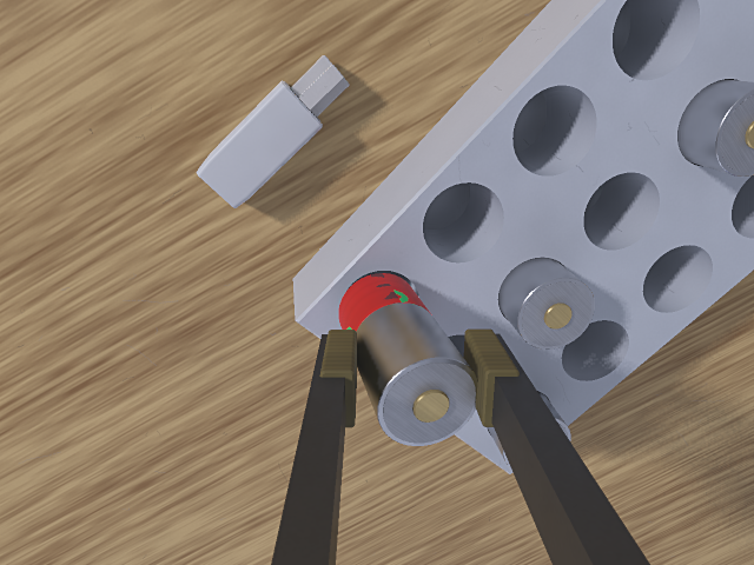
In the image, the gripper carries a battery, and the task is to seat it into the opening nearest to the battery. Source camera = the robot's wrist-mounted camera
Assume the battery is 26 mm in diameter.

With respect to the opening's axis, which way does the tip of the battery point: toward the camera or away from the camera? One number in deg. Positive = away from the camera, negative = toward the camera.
-1.6
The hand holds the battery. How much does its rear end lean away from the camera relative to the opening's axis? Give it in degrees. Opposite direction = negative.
1.6
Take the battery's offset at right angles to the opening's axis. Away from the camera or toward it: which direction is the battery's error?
Toward the camera.
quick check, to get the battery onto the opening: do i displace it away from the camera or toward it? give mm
away from the camera, 2.6 mm
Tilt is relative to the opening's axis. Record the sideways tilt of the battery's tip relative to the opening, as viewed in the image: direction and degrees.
Left, 4.8°
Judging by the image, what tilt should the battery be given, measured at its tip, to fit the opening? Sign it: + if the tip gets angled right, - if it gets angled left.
4.8°
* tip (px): (377, 309)
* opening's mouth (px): (380, 307)
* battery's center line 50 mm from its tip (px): (430, 404)
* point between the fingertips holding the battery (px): (410, 353)
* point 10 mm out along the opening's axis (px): (386, 321)
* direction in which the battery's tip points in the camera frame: [-0.24, -0.42, 0.88]
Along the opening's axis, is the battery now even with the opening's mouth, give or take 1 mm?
no
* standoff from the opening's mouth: 5.4 mm
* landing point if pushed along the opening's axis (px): (375, 302)
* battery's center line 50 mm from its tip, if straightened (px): (412, 406)
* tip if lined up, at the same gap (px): (383, 314)
